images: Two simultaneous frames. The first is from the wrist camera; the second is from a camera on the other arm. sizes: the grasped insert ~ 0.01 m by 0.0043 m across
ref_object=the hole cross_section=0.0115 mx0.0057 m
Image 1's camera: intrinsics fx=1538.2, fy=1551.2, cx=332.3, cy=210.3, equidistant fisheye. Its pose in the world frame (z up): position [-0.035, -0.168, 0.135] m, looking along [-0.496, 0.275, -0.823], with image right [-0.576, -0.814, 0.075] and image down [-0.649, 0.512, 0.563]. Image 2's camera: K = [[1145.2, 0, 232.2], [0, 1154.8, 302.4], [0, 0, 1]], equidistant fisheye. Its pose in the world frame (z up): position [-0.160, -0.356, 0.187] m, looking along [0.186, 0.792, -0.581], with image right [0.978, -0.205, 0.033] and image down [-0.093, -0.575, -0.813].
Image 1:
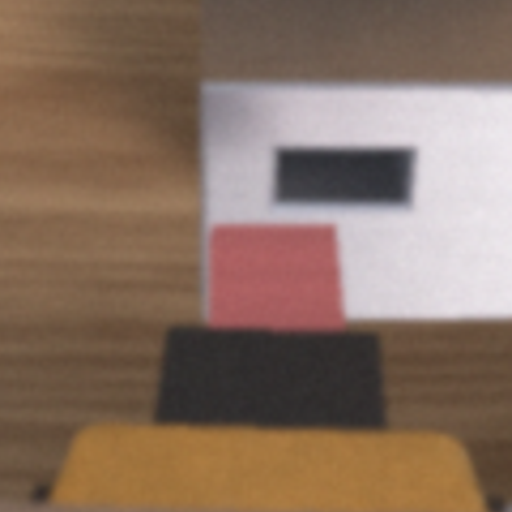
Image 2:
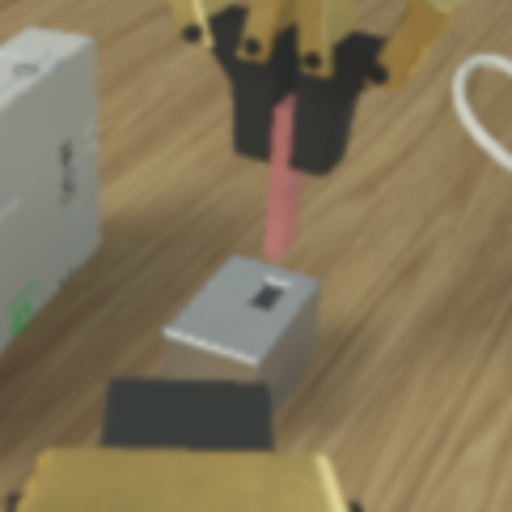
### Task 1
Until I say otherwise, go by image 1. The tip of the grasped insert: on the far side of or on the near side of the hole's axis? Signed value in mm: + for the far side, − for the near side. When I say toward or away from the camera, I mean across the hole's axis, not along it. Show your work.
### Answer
Image 1: tip at (272, 245), hole at (343, 179)
Image 2: tip at (280, 249), hole at (267, 294)
Let g be the gap along the axis, d the offset away from image 1's camera, and s the offset to the right in image 1
s ≈ -6.4 mm
In image 1 it looks 4.4 mm out along the axis: 0.55 g + 0.83 d + 0.04 s = 4.4
In image 2 it looks 11.1 mm out along the axis: 0.82 g + 0.15 d - 0.55 s = 11.1
Solving: g = 9.4 mm, d = -0.6 mm
Final answer: -0.6
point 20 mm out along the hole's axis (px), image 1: (364, 326)
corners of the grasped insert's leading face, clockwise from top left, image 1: (210, 222), (336, 223), (334, 267), (210, 266)
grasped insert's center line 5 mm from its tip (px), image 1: (274, 282)
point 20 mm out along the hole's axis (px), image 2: (272, 224)
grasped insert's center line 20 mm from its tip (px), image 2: (286, 177)
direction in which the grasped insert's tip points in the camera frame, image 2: [-0.05, 0.82, 0.57]
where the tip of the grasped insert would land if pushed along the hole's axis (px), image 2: (278, 281)
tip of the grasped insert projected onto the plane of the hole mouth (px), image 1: (268, 181)

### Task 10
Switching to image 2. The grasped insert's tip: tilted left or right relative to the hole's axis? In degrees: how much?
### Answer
left, 1°

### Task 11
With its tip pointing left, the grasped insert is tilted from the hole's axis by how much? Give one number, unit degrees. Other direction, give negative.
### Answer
1
